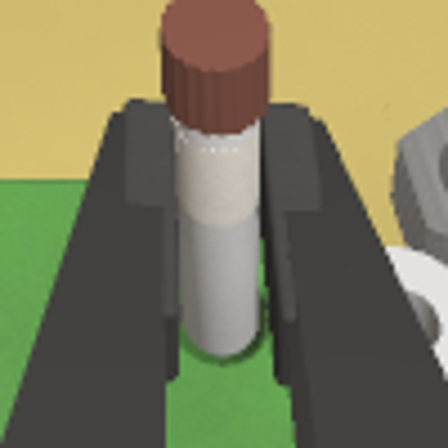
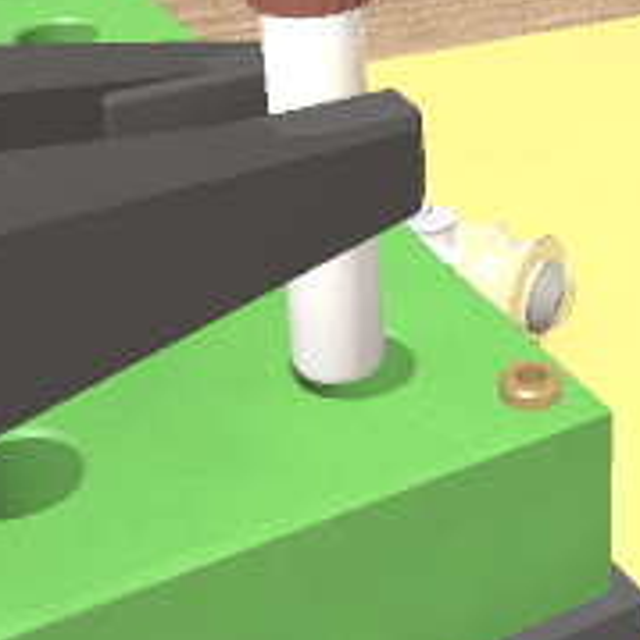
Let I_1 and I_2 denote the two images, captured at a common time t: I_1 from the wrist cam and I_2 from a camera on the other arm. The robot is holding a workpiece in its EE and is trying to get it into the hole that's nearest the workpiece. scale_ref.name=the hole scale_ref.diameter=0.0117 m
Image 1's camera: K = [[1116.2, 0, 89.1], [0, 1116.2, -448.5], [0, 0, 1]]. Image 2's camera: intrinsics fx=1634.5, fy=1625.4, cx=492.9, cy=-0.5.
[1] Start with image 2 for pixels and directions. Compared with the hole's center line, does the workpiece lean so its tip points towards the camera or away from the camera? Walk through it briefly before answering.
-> If it were straight, the workpiece would be seen about 57° from end-on
It's seen about 59° from end-on
Its top leans 59 - 57 = 2° away from the camera, so its tip points towards the camera
Answer: towards
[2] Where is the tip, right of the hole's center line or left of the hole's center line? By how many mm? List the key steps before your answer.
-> Tip at (339, 361), hole at (355, 360)
Gap along the axis ≈ 0.6 mm
Pushed straight in, it lands at (339, 366)
Its miss has a component of 15.8 px left
Scale that way ≈ 10.43 px/mm
Offset = 15.8 / 10.43 = 1.5 mm
Answer: 1.5 mm left
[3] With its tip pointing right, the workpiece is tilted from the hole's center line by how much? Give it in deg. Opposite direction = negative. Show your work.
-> Tip at (339, 361)
30 mm back along its center line: (316, 72)
If it were straight, that would be at (323, 76)
The difference has a component of 6.9 px left
At about 11.22 px/mm, that's 6.9 / 11.22 = 0.6 mm
Its top leans asin(0.6 / 30) = 1° that way, so its tip points right
Answer: 1
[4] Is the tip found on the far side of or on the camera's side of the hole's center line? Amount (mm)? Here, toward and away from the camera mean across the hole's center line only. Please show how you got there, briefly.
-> Image 2: tip at (339, 361), hole at (355, 360)
Image 1: tip at (219, 319), hole at (218, 308)
Let g be the gap along the axis, d the offset away from image 2's camera, and s the offset to the right in image 2
s ≈ -1.5 mm
In image 2 it looks 0.1 mm out along the axis: 0.83 g + 0.55 d = 0.1
In image 1 it looks 0.3 mm across the axis (right is positive): -0.96 d + 0.28 s = 0.3
Solving: g = 0.6 mm, d = -0.8 mm
Answer: 0.8 mm to the camera's side
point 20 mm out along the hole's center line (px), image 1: (223, 191)
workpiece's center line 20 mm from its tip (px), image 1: (217, 202)
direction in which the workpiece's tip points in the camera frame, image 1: [0.06, 0.92, 0.40]
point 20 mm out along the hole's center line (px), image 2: (345, 177)
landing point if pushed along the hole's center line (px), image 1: (219, 323)
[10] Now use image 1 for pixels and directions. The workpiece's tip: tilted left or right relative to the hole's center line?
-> right
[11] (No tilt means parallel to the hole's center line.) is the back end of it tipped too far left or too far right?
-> left
